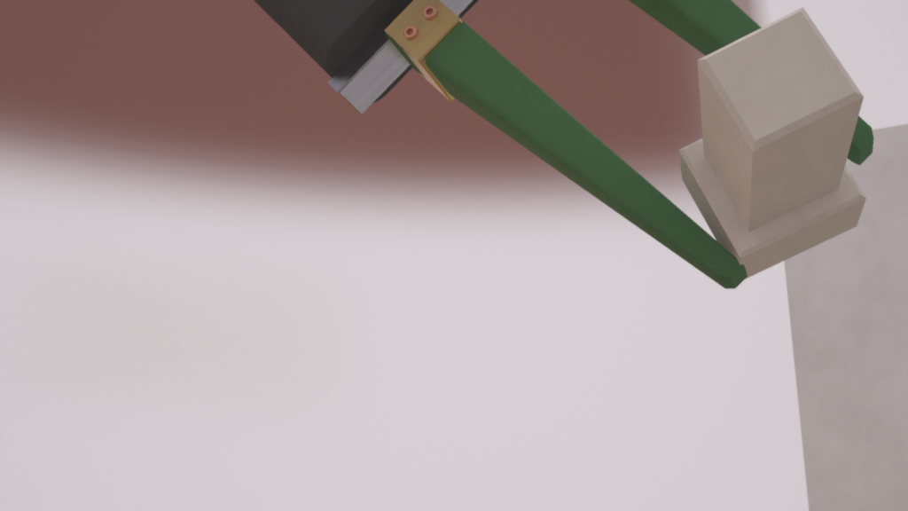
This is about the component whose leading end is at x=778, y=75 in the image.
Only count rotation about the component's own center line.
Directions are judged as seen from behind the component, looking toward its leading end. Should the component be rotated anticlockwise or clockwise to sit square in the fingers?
clockwise
